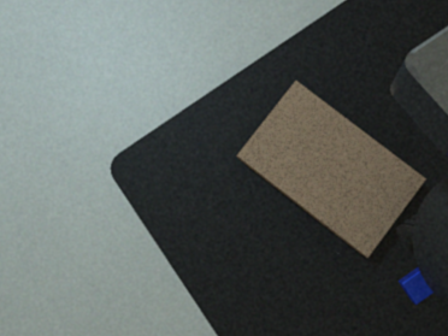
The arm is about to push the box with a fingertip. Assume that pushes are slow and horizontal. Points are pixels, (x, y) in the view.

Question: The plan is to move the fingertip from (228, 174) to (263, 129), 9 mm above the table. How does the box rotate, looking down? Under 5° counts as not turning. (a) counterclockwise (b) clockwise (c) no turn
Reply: b
